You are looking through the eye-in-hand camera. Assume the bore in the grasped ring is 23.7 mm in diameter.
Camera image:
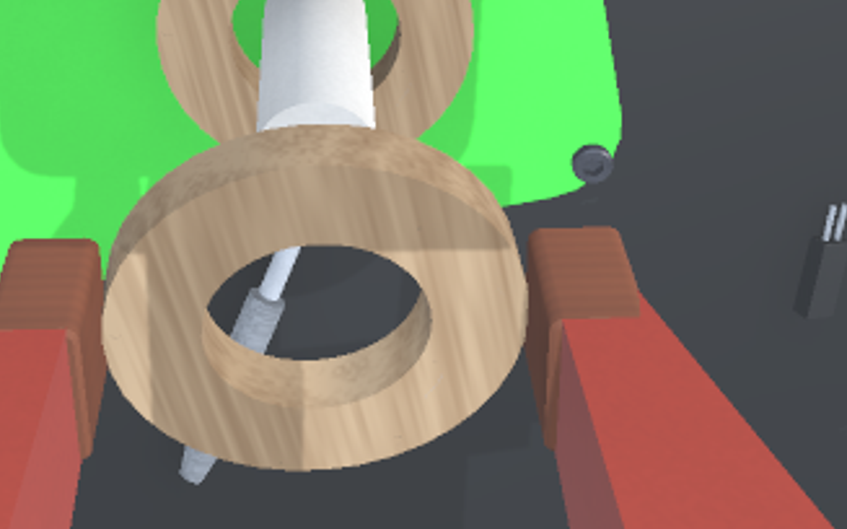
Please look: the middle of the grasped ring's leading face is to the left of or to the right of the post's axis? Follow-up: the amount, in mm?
1 mm left
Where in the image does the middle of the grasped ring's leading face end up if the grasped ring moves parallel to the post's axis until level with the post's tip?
[312, 178]
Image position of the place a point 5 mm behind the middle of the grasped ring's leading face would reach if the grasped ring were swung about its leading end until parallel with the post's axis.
[312, 313]
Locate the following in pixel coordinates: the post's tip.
[316, 155]
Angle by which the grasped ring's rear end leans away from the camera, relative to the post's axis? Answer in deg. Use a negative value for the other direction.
8
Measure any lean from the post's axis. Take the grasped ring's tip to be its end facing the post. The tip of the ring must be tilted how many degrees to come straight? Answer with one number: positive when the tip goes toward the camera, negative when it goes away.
-8°
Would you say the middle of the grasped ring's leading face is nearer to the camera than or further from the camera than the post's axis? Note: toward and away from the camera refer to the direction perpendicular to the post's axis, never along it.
Further
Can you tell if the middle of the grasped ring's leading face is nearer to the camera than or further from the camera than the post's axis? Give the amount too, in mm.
3 mm further
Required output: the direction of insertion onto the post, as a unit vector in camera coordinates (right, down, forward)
[0.01, -0.39, 0.92]
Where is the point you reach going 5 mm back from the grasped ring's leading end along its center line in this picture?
[315, 318]
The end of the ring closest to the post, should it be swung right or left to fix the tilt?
It should be swung right.
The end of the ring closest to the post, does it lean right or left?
It leans left.
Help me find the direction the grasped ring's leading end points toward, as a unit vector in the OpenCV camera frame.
[-0.06, -0.51, 0.86]
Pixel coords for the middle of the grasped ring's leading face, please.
[312, 282]
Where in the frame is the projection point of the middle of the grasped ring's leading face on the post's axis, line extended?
[317, 258]
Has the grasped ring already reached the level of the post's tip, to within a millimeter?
No
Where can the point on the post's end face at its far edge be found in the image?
[316, 206]
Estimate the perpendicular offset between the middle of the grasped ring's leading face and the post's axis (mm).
3
